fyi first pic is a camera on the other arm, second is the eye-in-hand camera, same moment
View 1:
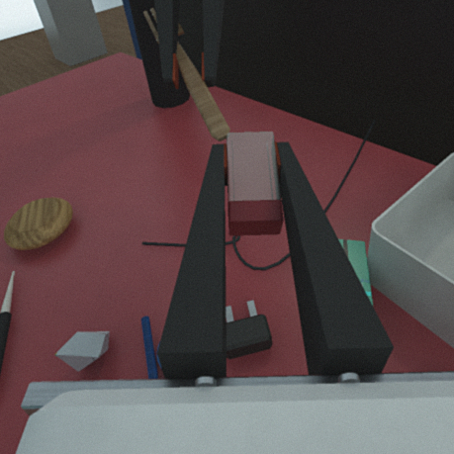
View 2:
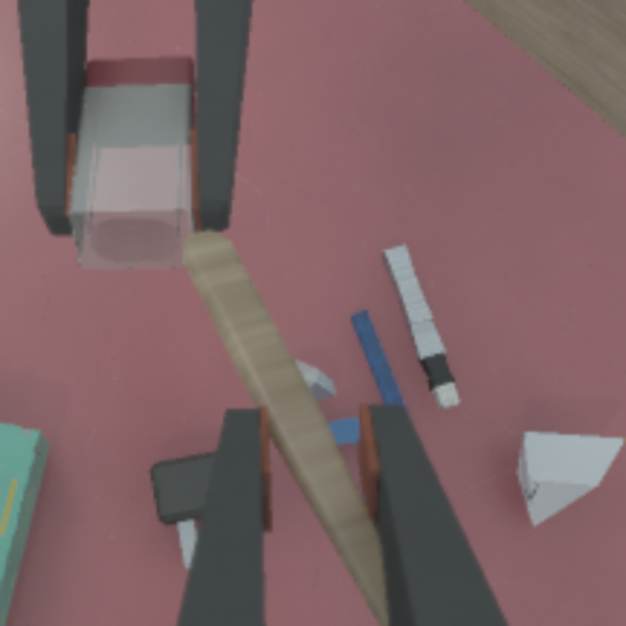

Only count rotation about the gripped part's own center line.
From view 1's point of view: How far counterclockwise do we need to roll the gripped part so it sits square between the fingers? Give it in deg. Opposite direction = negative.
-9
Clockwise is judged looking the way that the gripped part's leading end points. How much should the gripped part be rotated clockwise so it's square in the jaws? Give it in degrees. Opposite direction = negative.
-9
